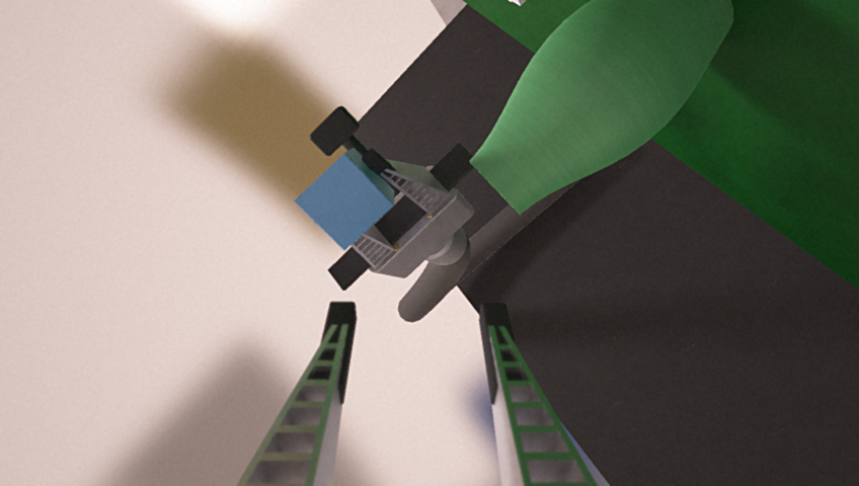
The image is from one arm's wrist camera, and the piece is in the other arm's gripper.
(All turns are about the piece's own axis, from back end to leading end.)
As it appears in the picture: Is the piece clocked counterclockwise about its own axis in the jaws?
No

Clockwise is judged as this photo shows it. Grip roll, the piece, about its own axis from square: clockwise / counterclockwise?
Clockwise

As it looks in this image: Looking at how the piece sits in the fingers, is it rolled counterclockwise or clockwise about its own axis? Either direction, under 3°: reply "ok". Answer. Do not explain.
ok
